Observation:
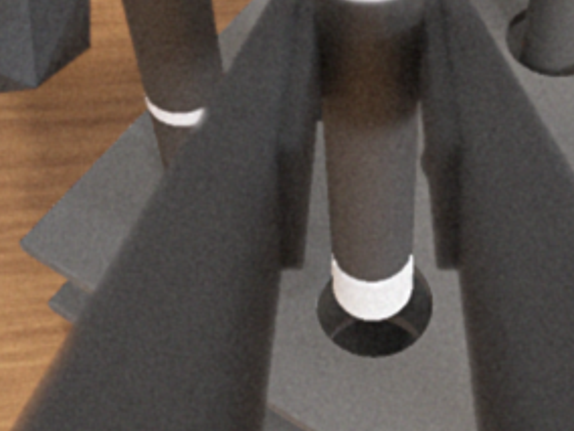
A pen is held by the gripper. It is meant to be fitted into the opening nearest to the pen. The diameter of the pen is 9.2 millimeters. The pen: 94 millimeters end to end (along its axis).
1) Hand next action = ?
It's lined up and straight, so push it straight in.
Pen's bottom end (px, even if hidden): (372, 287)
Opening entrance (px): (374, 302)
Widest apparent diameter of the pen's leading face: 60 px
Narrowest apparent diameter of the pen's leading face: 54 px
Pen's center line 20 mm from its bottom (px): (371, 194)
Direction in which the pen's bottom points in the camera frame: [0.01, 0.66, 0.75]
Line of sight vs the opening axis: 27.6 degrees
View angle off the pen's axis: 28.4 degrees
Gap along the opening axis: 6.5 mm
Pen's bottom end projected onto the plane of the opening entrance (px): (372, 312)
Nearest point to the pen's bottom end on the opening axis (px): (374, 276)
